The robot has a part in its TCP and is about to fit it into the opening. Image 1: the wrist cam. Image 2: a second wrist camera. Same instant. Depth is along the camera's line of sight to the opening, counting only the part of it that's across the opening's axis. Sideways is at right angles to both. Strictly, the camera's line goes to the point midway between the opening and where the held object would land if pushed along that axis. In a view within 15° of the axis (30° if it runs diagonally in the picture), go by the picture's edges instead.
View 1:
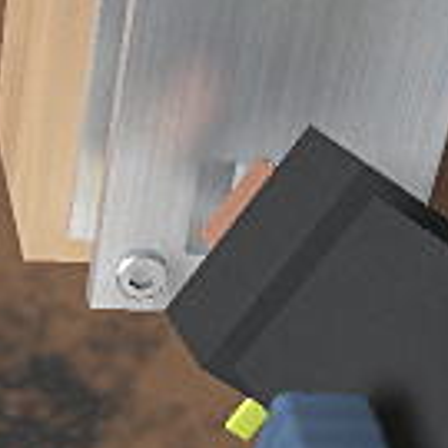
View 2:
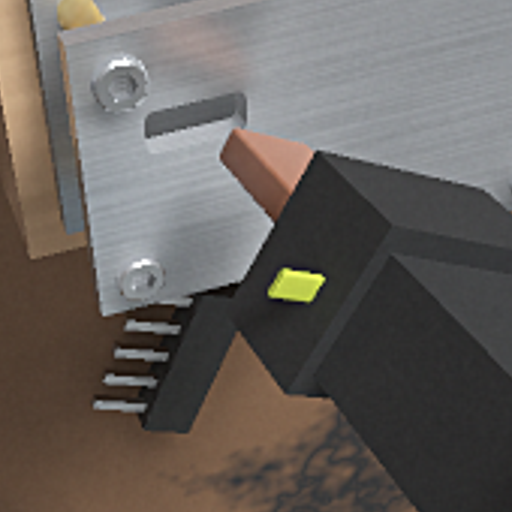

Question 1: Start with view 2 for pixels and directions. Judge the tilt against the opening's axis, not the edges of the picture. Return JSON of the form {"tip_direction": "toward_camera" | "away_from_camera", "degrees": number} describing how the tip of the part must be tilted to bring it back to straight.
{"tip_direction": "away_from_camera", "degrees": 5}
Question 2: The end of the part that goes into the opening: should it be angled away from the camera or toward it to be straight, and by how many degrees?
Away from the camera, 5°
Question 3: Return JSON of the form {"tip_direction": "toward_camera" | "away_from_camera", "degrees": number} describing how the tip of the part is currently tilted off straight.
{"tip_direction": "toward_camera", "degrees": 5}
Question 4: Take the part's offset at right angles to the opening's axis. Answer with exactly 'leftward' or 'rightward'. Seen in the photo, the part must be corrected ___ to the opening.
leftward
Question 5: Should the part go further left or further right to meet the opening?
left
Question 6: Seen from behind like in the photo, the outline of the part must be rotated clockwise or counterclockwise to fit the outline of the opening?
counterclockwise
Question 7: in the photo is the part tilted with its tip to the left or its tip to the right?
left
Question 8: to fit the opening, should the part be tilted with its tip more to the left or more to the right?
right
